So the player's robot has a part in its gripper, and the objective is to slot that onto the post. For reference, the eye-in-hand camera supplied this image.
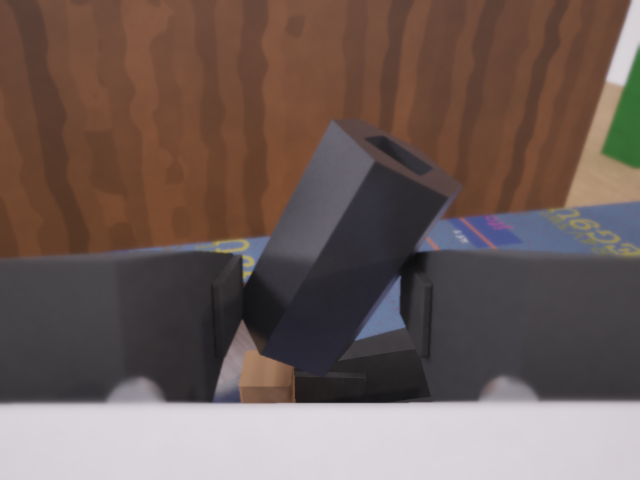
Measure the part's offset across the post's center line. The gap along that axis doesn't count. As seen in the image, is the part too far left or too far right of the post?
Too far right

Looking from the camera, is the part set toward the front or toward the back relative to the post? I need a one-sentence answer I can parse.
It is set toward the front.

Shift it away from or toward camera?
Away

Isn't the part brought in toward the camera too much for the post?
Yes

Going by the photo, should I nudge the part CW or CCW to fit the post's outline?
Nudge it 29° CCW.

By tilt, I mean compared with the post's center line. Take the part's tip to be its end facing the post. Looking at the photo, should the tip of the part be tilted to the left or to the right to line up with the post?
To the right.

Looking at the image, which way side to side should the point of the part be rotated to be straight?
Right

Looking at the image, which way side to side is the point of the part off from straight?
Left
